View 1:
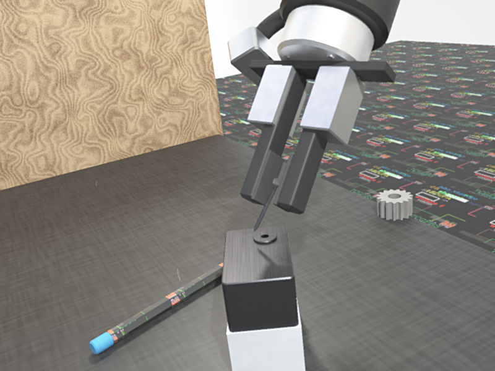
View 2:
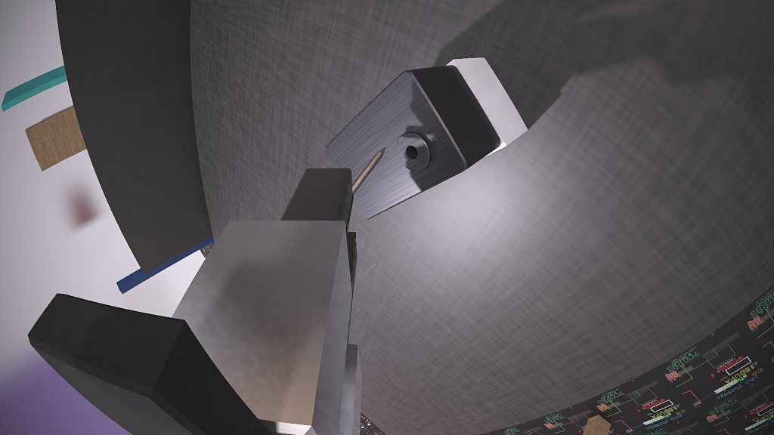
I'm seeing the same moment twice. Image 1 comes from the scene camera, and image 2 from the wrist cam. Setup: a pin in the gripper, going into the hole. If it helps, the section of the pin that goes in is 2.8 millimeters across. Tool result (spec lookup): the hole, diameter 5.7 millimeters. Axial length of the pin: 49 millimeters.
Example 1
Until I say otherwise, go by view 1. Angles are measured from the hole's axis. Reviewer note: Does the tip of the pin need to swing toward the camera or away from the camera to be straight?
The tip needs to swing 25° toward the camera.
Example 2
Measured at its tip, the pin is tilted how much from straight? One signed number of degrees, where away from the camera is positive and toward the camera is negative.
+25°
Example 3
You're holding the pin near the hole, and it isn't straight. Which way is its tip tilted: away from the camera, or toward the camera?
away
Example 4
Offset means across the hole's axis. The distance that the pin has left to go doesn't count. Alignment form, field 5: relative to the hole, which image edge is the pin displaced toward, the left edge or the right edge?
Left edge
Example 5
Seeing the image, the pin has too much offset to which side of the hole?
The left
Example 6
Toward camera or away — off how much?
4 mm toward the camera.
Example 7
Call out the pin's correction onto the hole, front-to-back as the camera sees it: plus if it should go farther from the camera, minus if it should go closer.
+4 mm
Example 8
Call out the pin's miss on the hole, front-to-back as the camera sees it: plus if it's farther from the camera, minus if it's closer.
-4 mm
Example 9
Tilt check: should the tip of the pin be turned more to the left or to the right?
right
